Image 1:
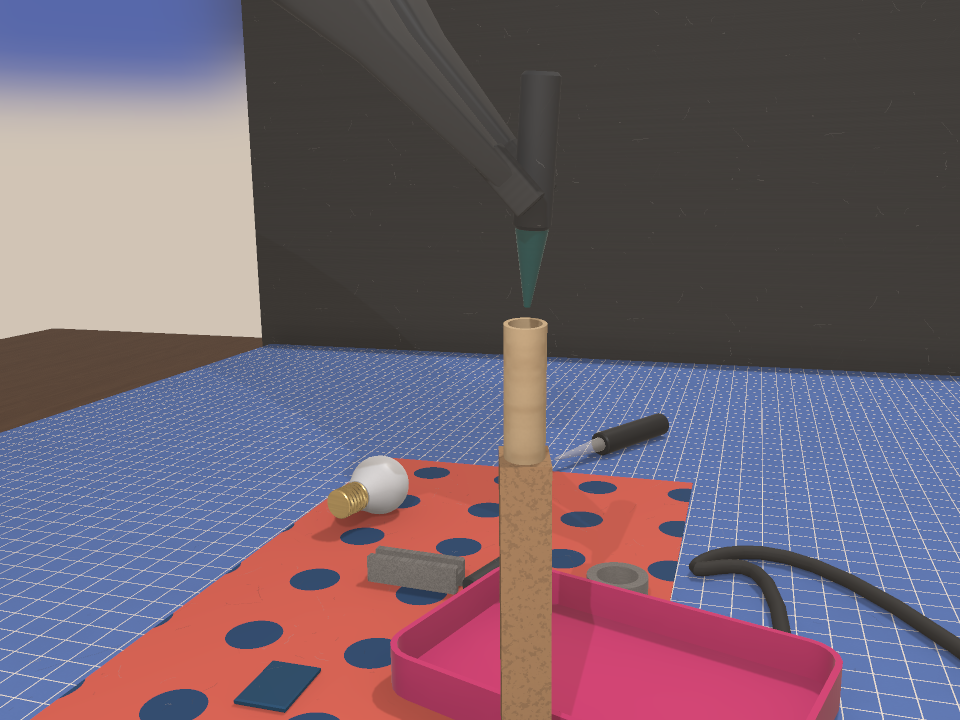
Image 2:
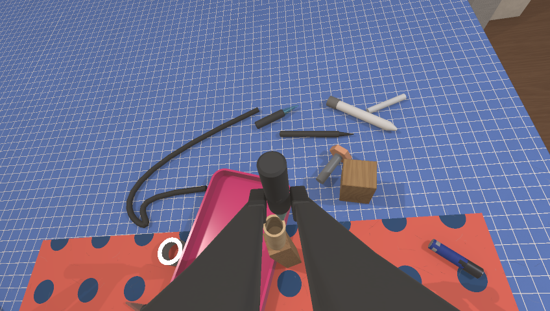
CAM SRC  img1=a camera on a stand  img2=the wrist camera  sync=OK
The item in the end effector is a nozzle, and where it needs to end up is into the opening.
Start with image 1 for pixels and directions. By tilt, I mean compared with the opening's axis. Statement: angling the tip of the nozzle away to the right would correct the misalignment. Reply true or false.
true
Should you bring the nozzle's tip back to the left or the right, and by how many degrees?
The right, 3.1°
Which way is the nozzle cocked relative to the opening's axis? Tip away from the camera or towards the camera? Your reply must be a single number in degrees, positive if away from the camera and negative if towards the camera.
-2.3
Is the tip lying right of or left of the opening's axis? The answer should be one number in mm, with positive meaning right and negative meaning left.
0
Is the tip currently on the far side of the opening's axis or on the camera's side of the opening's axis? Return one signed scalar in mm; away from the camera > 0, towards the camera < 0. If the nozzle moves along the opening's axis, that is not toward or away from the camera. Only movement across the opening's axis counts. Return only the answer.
-5
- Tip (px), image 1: (527, 306)
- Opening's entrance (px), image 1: (525, 323)
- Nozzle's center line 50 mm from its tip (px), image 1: (538, 117)
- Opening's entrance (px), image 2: (274, 225)
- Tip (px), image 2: (282, 219)
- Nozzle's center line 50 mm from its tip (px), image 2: (274, 177)
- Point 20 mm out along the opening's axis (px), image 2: (272, 215)
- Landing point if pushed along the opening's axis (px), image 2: (282, 222)
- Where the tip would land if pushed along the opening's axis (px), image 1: (527, 328)
